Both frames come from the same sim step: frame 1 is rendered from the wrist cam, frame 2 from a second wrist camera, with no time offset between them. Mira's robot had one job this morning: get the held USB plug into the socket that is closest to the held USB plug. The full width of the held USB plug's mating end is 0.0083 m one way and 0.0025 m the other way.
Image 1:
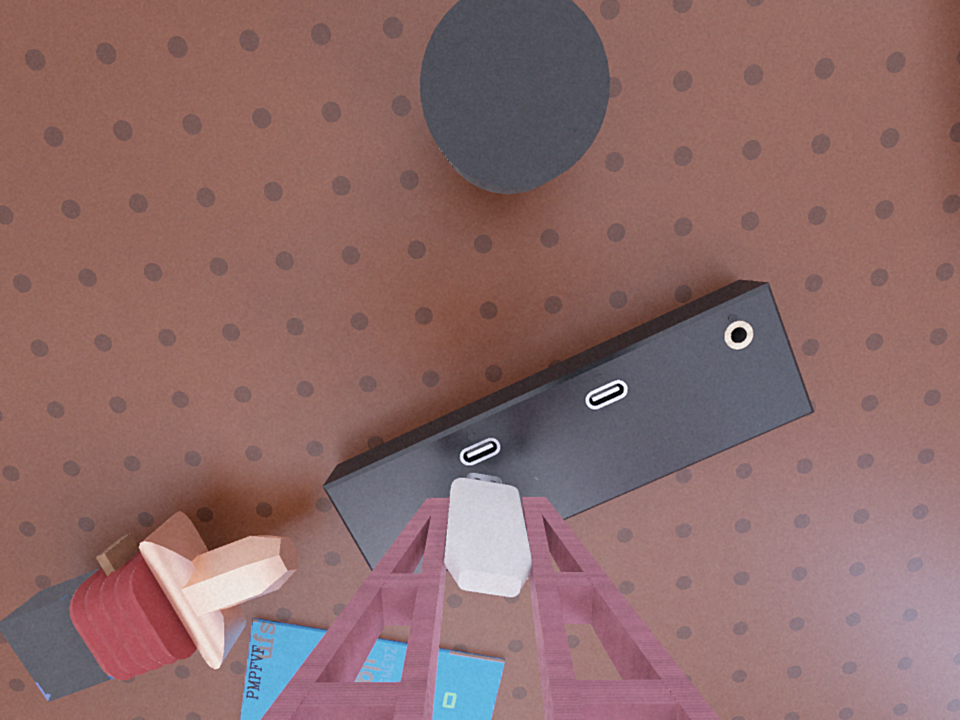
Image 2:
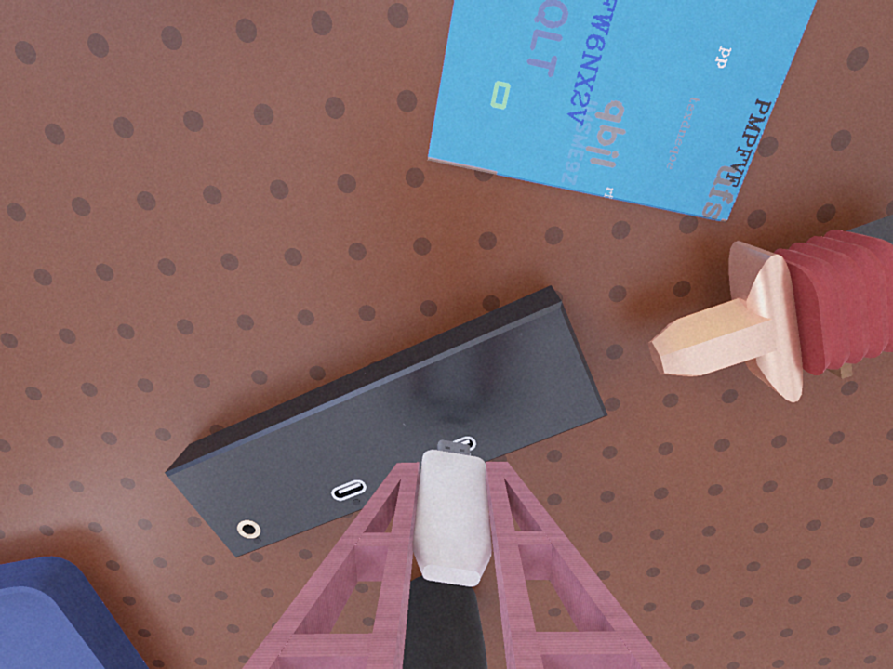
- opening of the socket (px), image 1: (480, 451)
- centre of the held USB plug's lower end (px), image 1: (484, 479)
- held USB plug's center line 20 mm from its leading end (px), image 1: (486, 521)
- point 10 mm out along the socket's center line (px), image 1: (480, 467)
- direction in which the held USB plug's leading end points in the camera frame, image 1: [-0.02, -0.21, 0.98]
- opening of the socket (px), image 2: (457, 447)
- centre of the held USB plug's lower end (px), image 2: (454, 445)
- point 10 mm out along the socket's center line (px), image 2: (457, 470)
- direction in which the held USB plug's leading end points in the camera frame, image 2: [0.02, -0.38, 0.92]
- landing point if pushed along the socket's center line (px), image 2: (454, 432)
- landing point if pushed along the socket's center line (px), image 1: (483, 469)
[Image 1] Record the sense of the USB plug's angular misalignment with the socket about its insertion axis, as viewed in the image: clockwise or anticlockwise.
clockwise
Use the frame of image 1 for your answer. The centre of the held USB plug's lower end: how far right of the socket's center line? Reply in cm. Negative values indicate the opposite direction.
0.1
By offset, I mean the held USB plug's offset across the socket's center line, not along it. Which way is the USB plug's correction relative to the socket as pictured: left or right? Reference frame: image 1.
Left
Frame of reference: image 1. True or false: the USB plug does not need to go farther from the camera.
True
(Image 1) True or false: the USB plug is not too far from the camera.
False
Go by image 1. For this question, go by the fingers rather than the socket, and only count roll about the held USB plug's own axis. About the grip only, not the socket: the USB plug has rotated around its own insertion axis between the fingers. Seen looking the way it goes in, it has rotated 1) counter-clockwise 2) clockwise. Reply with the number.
2
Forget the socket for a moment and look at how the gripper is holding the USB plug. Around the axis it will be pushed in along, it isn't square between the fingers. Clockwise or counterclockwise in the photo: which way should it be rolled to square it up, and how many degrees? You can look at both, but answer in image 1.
counterclockwise, 11 degrees
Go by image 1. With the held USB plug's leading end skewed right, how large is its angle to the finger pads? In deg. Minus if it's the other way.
-1
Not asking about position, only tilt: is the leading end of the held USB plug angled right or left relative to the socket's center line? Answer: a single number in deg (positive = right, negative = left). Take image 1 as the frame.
-1
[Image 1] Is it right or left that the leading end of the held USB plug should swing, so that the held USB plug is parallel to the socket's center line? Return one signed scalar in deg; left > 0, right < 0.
-1
